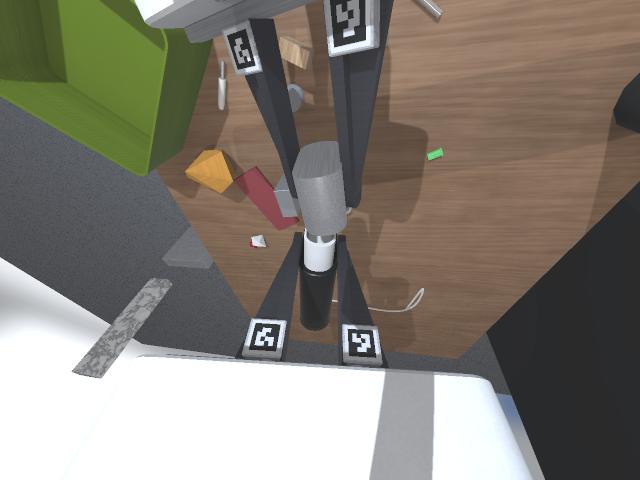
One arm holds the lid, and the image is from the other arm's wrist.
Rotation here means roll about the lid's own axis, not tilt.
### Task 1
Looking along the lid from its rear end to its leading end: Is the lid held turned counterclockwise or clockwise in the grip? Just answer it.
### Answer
counterclockwise
